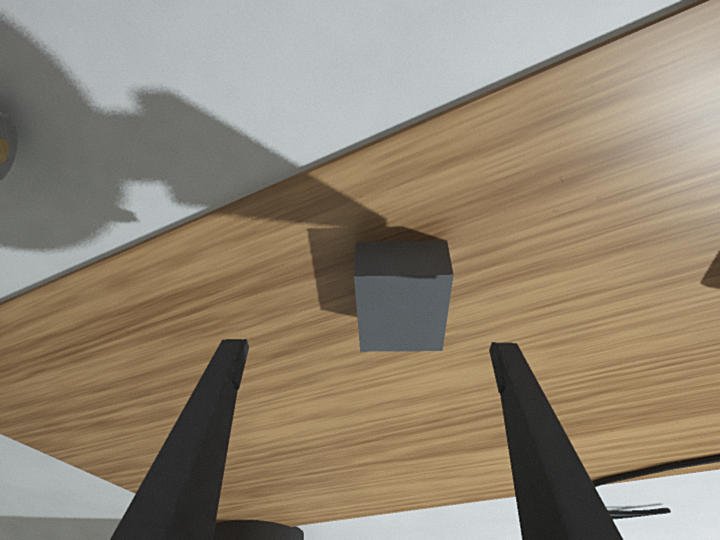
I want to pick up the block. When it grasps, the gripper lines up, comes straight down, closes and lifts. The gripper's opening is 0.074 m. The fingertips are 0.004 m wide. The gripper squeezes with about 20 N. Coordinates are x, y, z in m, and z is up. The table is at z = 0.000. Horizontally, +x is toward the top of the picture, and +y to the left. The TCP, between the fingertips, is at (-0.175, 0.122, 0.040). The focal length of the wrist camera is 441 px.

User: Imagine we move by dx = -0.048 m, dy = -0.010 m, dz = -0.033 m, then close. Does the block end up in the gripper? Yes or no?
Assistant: No
